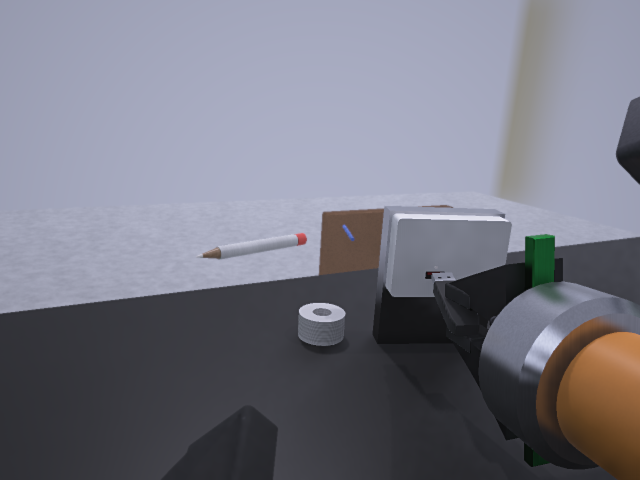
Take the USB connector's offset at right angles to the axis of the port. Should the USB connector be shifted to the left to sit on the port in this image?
No
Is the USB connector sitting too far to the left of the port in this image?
Yes
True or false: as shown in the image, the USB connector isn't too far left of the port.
False
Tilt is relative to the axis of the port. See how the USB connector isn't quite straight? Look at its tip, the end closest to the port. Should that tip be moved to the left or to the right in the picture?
Left
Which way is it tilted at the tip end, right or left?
right
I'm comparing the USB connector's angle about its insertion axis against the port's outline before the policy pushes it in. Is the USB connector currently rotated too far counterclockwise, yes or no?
Yes.
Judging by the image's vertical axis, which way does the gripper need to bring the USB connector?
Down
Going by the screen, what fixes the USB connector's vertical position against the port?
Bring it lower
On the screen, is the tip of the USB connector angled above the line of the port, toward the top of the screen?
Yes
